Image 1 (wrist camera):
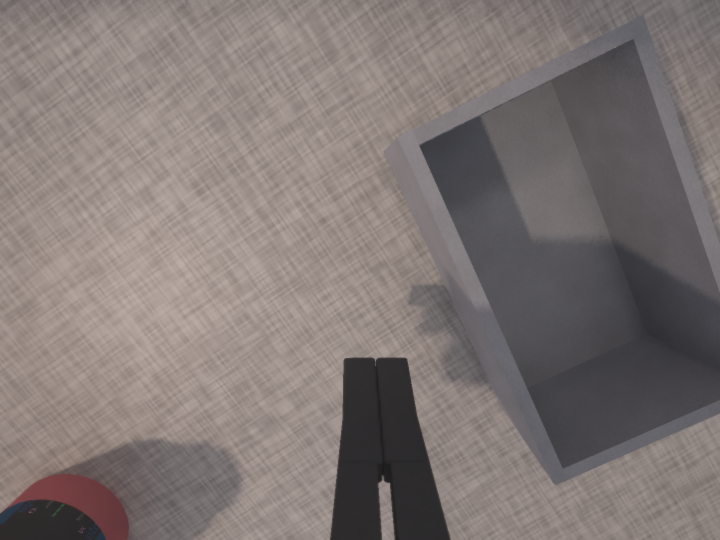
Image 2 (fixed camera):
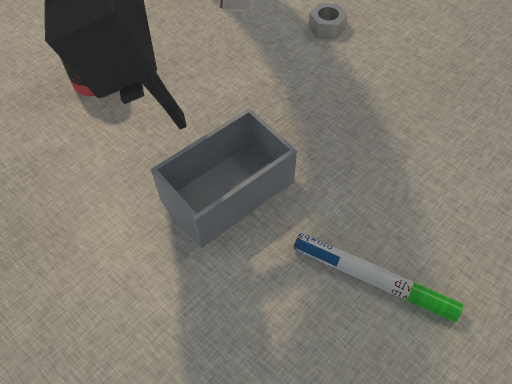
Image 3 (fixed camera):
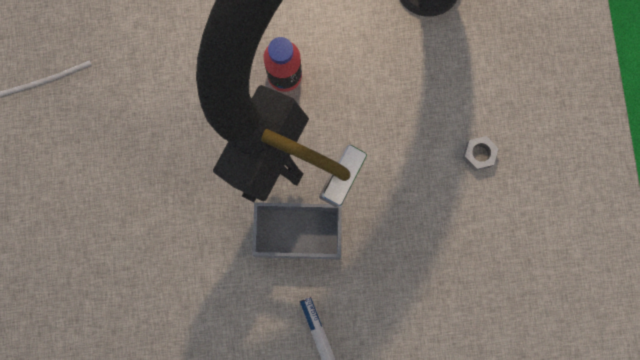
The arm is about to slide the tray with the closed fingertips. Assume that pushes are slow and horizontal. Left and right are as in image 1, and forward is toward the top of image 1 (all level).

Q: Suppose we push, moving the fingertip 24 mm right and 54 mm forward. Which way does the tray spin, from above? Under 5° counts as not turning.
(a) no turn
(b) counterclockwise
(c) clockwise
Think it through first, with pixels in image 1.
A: The push goes from (375, 366) to (466, 174).
In image 1, it goes mostly up.
The center of mass is at (547, 255). Projected to the push's height, it's at (582, 268).
The push's line passes left of the center of mass.
Pushing up, left of the center of mass, turns it clockwise.
Answer: c

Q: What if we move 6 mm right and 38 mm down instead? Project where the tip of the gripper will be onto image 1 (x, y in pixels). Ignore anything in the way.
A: (386, 326)

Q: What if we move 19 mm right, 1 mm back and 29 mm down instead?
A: (425, 336)
